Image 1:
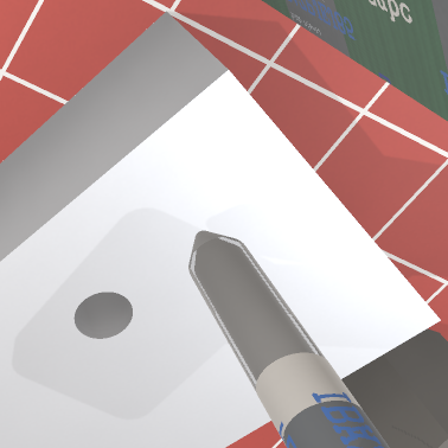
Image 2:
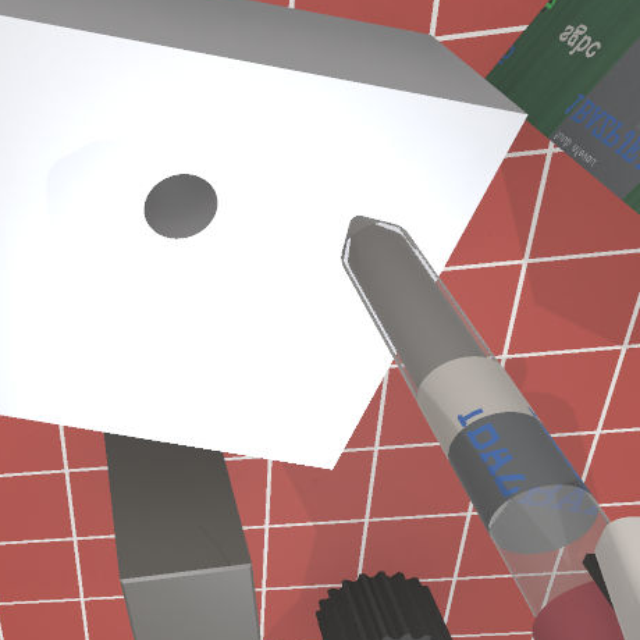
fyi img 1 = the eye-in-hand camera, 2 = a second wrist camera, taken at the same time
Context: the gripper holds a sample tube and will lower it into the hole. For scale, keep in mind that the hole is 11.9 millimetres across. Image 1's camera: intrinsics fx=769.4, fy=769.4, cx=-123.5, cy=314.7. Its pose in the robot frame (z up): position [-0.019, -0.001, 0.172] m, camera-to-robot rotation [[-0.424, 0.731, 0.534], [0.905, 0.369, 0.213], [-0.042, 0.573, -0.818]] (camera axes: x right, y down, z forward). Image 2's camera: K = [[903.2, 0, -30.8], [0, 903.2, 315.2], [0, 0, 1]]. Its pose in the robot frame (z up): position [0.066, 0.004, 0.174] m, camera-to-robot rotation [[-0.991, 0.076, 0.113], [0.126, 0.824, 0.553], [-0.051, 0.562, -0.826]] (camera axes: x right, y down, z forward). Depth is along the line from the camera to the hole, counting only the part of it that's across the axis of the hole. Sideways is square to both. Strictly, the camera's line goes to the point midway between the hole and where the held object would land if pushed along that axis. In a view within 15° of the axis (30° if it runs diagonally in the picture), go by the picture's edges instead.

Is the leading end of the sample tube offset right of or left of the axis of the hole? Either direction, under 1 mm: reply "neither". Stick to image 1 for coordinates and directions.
Right
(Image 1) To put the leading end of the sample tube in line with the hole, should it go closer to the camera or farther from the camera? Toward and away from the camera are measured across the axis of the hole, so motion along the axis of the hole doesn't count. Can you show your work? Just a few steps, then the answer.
Image 1: tip at (202, 236), hole at (103, 315)
Image 2: tip at (357, 222), hole at (180, 207)
Let g be the gap along the axis, d the offset away from image 1's camera, and s the offset to the right in image 1
s ≈ 22.6 mm
In image 1 it looks -8.3 mm out along the axis: 0.61 g + 0.79 d - 0.09 s = -8.3
In image 2 it looks 24.9 mm across the axis (right is positive): -0.75 d + 0.66 s = 24.9
Solving: g = 7.0 mm, d = -13.3 mm
Answer: Farther
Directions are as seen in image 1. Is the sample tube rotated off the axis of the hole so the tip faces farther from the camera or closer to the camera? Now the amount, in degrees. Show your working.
If it were straight, the sample tube would be seen about 35° from end-on
It's seen about 36° from end-on
Its tail end leans 36 - 35 = 1° farther from the camera, so its tip points closer to the camera
Answer: Closer, 1 deg
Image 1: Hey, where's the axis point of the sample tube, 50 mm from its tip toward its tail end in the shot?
(322, 426)
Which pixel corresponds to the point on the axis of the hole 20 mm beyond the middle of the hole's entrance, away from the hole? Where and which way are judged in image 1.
(124, 377)
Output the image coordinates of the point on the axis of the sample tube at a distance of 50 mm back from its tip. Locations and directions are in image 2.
(495, 443)
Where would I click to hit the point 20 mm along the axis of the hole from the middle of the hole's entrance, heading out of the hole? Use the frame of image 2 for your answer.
(200, 270)
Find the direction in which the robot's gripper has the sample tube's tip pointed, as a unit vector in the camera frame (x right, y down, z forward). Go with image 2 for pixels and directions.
[0.05, -0.57, 0.82]
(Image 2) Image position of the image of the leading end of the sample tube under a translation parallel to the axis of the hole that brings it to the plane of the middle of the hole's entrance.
(344, 202)
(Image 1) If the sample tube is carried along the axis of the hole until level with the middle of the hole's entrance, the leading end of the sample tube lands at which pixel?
(191, 218)
